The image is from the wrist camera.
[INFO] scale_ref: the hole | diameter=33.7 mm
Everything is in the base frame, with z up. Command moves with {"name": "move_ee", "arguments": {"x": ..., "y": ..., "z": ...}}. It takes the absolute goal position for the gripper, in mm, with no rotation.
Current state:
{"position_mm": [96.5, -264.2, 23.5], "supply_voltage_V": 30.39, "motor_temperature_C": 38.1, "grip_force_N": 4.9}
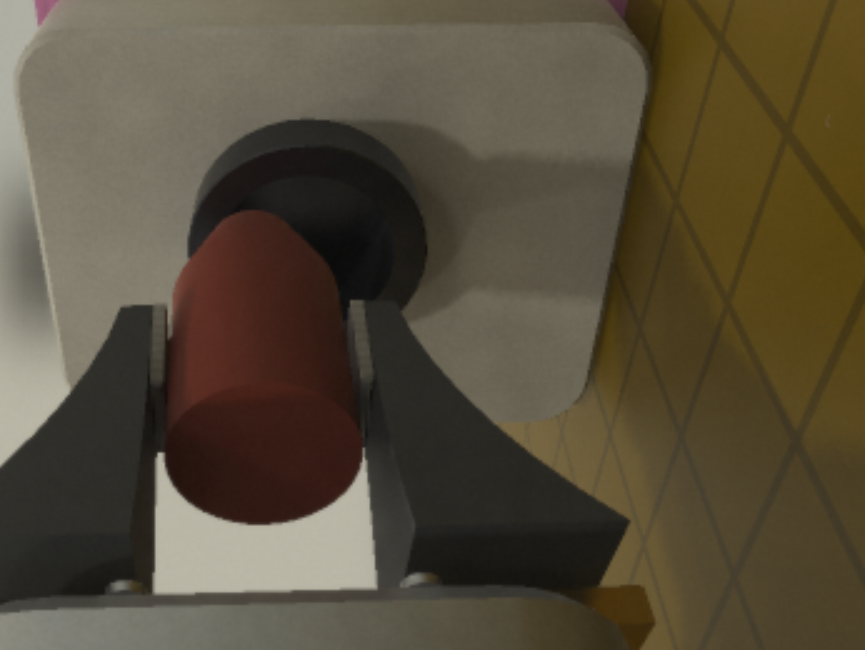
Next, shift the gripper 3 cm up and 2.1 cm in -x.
{"name": "move_ee", "arguments": {"x": 75.5, "y": -264.2, "z": 53.5}}
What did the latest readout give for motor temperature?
38.1 C
